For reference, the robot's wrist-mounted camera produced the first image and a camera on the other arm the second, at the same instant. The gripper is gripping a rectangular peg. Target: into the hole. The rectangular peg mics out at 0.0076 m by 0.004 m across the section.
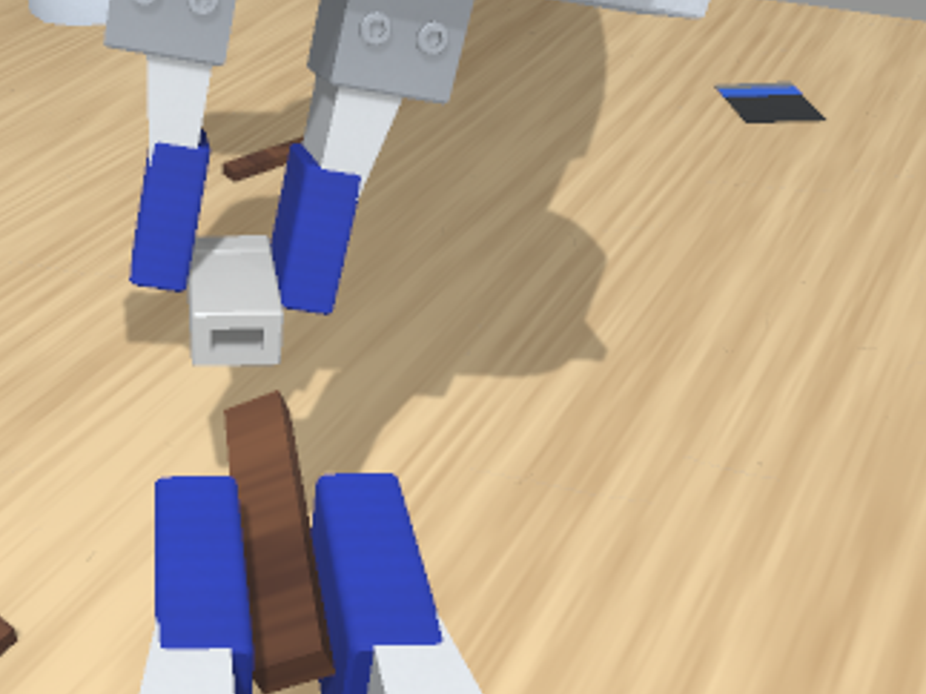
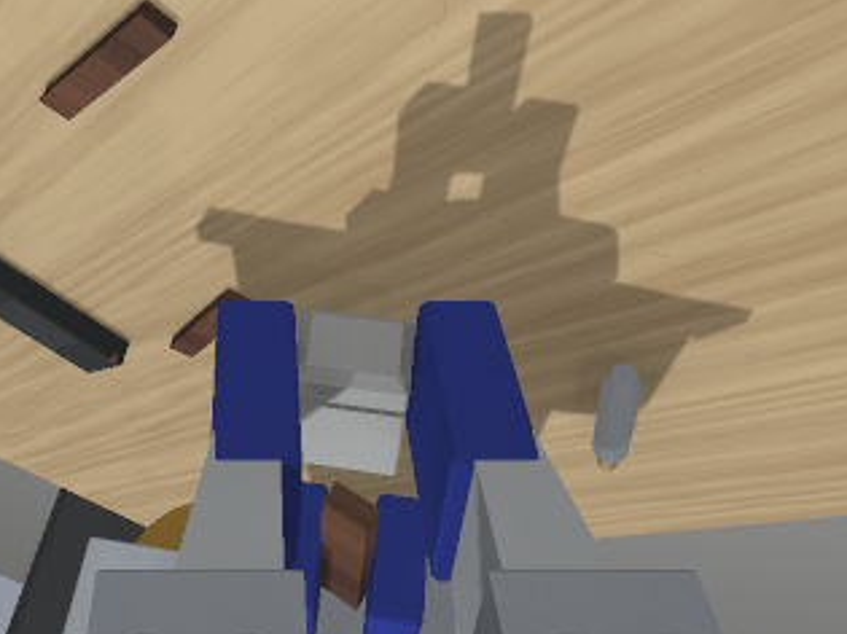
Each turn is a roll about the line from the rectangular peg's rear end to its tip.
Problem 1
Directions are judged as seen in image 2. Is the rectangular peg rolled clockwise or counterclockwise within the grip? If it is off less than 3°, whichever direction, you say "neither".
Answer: Clockwise

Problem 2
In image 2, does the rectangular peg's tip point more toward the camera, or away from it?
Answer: Toward
